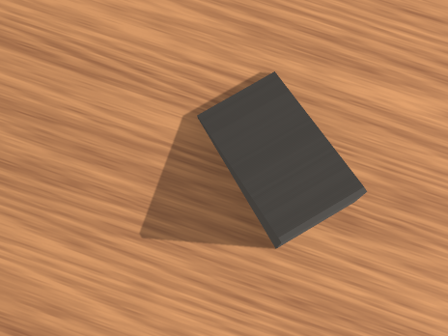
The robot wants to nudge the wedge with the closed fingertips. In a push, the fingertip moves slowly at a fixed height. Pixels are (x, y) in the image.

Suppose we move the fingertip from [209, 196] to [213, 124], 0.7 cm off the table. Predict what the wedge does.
It slides, and turns clockwise by about 15° (seen from above).
